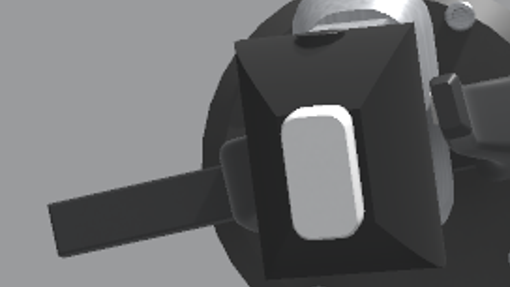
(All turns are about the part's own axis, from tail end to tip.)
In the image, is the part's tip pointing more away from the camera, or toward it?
toward
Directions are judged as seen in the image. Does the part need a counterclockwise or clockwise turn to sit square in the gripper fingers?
counterclockwise
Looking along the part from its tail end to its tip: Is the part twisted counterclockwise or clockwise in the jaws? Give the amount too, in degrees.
counterclockwise, 7 degrees
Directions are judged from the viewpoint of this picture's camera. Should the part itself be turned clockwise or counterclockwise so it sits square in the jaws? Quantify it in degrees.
counterclockwise, 7 degrees
